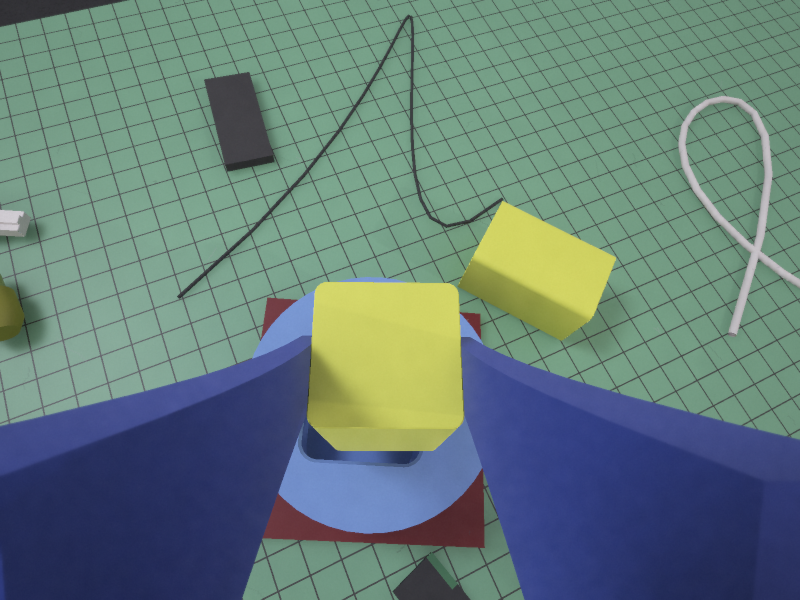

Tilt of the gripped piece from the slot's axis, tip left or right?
Right
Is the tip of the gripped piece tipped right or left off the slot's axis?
Right
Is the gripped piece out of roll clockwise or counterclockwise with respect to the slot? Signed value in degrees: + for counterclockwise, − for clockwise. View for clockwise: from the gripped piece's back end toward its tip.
2.5
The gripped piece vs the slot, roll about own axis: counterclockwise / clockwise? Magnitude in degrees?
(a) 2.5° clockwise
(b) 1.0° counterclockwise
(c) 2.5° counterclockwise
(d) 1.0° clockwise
c
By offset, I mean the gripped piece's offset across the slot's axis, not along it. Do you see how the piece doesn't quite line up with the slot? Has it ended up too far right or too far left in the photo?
It's ended up too far right.
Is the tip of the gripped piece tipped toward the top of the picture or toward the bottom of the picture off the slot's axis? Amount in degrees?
0.0°
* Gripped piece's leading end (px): (385, 396)
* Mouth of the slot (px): (364, 400)
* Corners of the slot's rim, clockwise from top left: (312, 341), (423, 349), (419, 464), (299, 458)
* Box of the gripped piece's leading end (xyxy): [331, 346, 439, 451]
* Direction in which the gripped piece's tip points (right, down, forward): [-0.02, 0.37, 0.93]
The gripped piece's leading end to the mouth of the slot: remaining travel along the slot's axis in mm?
Can't tell exactly when looking along the axis: probably 3 to 24 mm. A look from the side would help.
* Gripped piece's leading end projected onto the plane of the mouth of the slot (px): (384, 400)
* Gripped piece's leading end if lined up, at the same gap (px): (365, 397)
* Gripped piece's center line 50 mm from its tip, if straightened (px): (398, 364)
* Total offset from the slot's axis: 7.9 mm
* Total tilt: 4.1°
